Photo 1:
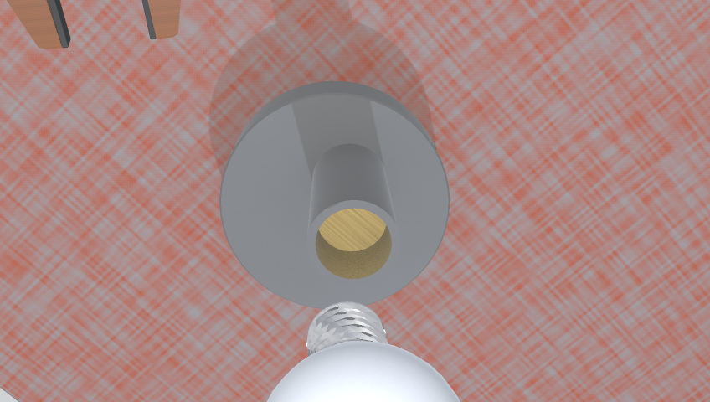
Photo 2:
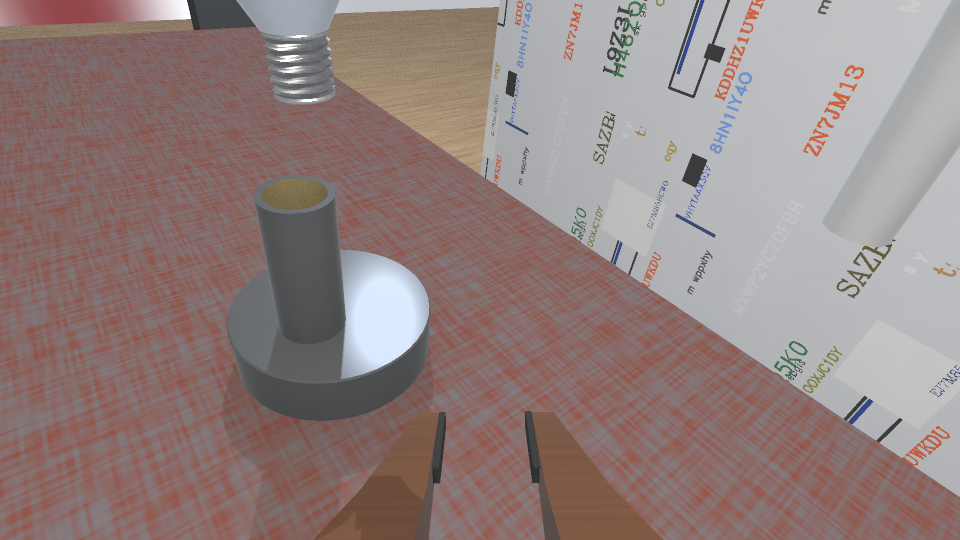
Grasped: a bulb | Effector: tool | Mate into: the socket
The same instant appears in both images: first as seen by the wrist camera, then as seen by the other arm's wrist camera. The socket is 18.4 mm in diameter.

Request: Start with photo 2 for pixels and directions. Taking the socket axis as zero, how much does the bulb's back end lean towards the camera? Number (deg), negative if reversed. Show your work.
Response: Leading end at [305, 95]
20 mm back along its center line: [292, 14]
If it were straight, that would be at [296, 15]
The difference has a component of 0.4 px further from the camera
At about 0.93 px/mm, that's 0.4 / 0.93 = 0.4 mm
Its back end leans asin(0.4 / 20) = 1° that way, so its leading end points nearer to the camera
Final answer: -1
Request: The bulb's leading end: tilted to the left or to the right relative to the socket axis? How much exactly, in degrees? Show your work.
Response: Leading end at [305, 95]
20 mm back along its center line: [292, 14]
If it were straight, that would be at [296, 15]
The difference has a component of 4.7 px to the left
At about 4.22 px/mm, that's 4.7 / 4.22 = 1.1 mm
Its back end leans asin(1.1 / 20) = 3° that way, so its leading end points to the right
Final answer: Right, 3°
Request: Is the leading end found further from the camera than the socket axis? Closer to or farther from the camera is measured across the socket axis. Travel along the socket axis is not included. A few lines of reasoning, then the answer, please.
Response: Photo 2: leading end at [305, 95], socket at [295, 193]
Photo 1: leading end at [345, 335], socket at [353, 244]
Let g be the gap along the axis, d the offset away from photo 2's camera, and s the offset to the right in photo 2
s ≈ 6.1 mm
In photo 2 it looks 26.4 mm out along the axis: 0.87 g + 0.49 d - 0.01 s = 26.4
In photo 1 it looks 19.1 mm out along the axis: 0.39 g + 0.87 d + 0.31 s = 19.1
Solving: g = 25.8 mm, d = 8.2 mm
Final answer: Yes
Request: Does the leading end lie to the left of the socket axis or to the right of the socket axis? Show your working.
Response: Leading end at [305, 95], socket at [295, 193]
Gap along the axis ≈ 25.5 mm
Pushed straight in, it lands at [314, 178]
Its miss has a component of 21.4 px to the right
Scale that way ≈ 3.53 px/mm
Offset = 21.4 / 3.53 = 6.1 mm
Final answer: Right
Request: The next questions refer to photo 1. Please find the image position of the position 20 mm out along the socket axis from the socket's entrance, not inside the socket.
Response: [355, 280]
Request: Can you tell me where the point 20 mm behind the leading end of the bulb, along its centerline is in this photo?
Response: [353, 388]
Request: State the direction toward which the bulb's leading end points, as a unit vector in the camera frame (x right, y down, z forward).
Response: [-0.09, -0.33, 0.94]
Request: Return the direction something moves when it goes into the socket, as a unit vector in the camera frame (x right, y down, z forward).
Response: [-0.03, -0.33, 0.94]
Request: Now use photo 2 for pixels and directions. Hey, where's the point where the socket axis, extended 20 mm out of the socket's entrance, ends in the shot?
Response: [285, 127]
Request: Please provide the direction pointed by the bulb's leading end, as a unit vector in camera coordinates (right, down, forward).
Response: [-0.04, 0.79, 0.61]
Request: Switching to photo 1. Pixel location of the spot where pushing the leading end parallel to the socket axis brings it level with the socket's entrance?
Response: [344, 282]
